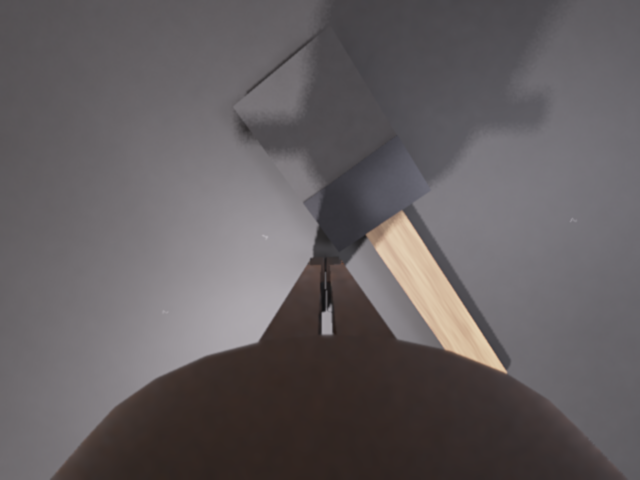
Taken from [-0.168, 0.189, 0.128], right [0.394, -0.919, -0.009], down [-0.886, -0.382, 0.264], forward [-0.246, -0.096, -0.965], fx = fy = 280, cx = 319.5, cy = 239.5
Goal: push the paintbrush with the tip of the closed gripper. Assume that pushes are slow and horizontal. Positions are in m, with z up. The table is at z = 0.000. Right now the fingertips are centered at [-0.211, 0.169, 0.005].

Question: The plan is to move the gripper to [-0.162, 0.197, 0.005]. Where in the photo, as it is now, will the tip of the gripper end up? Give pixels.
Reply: [311, 141]

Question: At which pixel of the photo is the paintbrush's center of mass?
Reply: [383, 224]

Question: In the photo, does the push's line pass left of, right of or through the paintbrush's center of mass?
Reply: Left of it

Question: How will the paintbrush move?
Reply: It slides, and turns clockwise by about 25° (seen from above).
